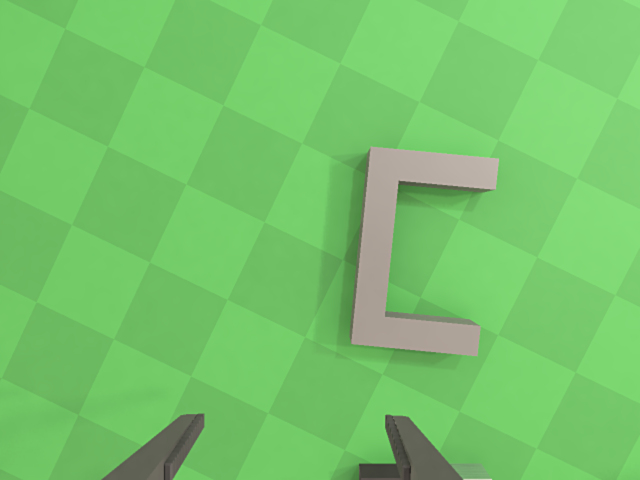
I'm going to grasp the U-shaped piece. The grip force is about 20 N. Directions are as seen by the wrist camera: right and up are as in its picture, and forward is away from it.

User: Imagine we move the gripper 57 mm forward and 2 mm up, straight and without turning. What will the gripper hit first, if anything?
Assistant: Nothing

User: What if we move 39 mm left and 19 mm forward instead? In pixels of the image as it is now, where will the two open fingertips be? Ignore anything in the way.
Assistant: (125, 396) and (282, 397)

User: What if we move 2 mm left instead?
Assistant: (200, 419) and (379, 420)

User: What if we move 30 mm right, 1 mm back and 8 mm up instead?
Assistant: (288, 397) and (469, 399)

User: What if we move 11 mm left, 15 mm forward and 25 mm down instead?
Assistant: (188, 464) and (350, 465)
